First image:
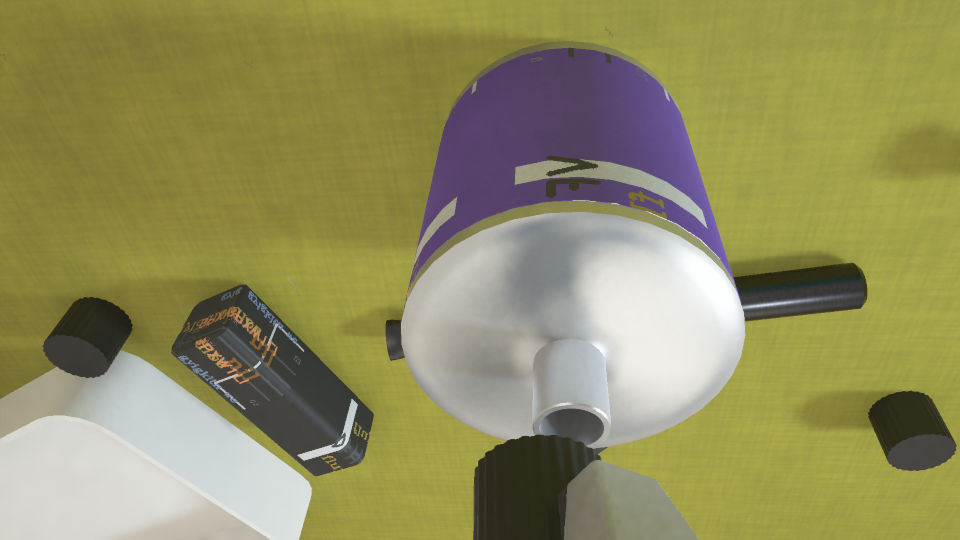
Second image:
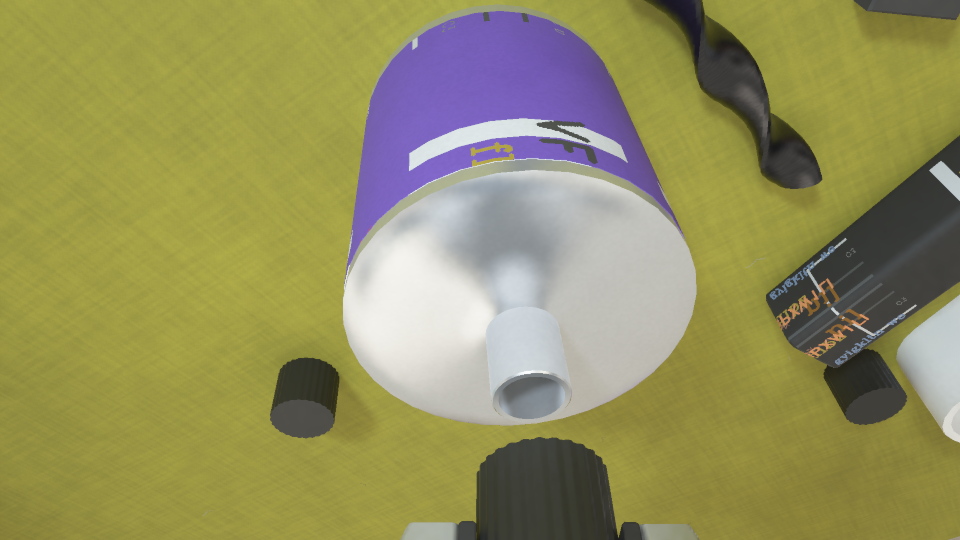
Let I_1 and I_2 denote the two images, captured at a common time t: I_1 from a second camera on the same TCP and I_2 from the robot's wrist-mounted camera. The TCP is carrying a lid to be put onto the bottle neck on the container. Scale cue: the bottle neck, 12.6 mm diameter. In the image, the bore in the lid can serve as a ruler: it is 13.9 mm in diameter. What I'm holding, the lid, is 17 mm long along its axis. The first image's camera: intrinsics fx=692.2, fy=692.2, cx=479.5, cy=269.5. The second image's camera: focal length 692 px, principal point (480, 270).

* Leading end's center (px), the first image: (539, 475)
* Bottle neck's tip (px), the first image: (571, 428)
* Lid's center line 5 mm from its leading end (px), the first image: (541, 506)
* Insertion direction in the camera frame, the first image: [0.07, -0.65, 0.76]
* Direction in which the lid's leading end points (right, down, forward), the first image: [0.00, -0.62, 0.78]
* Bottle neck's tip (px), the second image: (531, 398)
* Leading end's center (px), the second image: (541, 478)
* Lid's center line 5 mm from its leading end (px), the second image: (544, 508)
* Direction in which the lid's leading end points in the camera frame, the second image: [0.00, -0.62, 0.78]
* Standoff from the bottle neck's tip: 10 mm
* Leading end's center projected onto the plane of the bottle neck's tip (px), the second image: (533, 420)
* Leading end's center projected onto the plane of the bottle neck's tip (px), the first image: (539, 418)
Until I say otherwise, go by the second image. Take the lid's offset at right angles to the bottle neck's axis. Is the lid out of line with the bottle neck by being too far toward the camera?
No
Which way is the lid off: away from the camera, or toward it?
away
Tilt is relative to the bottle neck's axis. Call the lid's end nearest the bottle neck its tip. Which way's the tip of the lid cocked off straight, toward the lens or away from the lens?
Away
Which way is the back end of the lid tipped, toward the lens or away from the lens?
Toward the lens
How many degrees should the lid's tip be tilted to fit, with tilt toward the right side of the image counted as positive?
-3°
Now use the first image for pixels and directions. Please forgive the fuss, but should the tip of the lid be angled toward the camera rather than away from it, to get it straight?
Yes
